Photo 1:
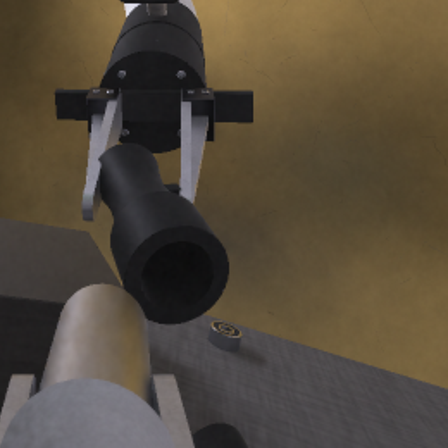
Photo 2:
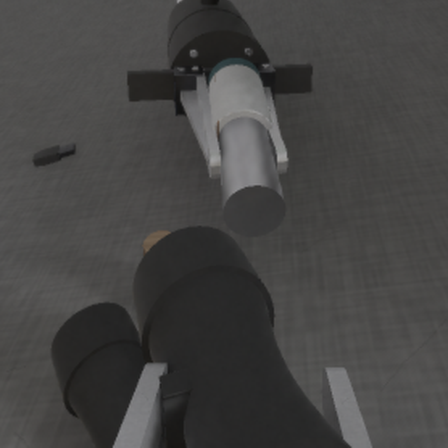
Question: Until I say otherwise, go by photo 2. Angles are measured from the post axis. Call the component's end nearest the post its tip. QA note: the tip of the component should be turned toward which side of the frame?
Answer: Right

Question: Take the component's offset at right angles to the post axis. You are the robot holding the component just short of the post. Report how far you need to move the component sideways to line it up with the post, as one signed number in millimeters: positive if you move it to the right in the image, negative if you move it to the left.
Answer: +22.2 mm

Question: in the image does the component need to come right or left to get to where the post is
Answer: right

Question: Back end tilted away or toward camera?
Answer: toward

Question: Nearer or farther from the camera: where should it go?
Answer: farther

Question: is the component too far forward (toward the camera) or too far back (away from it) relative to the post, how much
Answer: too far forward, 3.8 mm
